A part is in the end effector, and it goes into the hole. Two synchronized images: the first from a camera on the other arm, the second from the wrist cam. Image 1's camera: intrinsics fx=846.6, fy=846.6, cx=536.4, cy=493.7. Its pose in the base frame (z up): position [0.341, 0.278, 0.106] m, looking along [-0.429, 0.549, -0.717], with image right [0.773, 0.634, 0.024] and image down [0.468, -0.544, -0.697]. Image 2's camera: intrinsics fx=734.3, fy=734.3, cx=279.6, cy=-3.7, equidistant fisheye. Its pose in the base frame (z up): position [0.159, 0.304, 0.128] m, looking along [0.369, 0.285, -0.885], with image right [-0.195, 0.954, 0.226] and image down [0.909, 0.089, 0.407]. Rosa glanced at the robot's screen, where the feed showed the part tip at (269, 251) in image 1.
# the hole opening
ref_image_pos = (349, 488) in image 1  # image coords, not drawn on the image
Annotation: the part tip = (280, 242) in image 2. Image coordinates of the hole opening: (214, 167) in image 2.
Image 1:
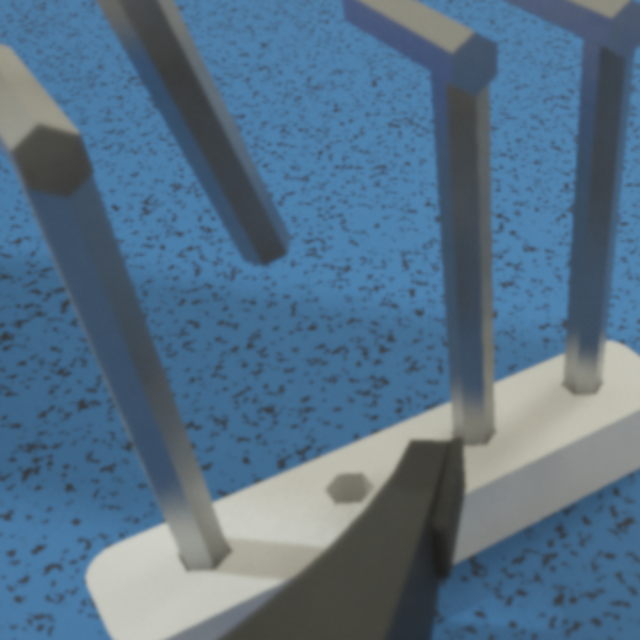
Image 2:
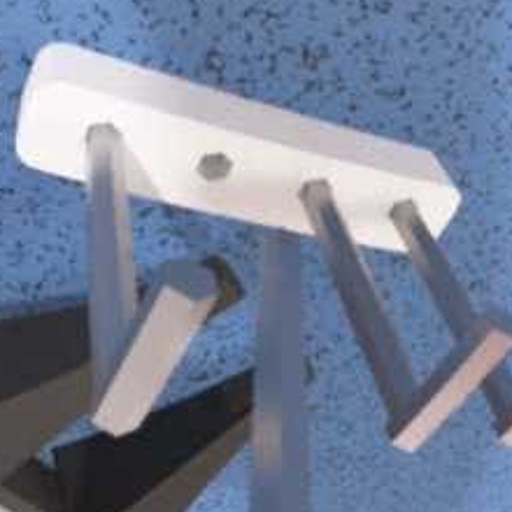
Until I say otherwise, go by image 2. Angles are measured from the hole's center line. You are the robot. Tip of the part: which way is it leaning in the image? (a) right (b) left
a
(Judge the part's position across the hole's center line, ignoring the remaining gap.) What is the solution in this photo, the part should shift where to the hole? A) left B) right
A
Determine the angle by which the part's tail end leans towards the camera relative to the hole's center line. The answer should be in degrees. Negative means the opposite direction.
8.3
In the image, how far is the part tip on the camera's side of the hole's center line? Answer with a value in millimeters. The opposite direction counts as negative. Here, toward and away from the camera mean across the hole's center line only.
11.1
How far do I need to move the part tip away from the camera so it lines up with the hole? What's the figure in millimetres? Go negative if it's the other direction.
11.1
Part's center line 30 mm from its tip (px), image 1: (162, 51)
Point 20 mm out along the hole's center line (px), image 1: (332, 397)
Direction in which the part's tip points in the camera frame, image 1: [0.17, 0.57, 0.80]
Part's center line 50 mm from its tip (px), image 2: (280, 495)
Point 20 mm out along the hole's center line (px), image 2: (230, 227)
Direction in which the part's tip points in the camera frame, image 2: [0.00, -0.32, 0.95]
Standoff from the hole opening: 38.8 mm
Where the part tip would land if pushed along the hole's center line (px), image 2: (238, 117)
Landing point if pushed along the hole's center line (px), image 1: (312, 445)
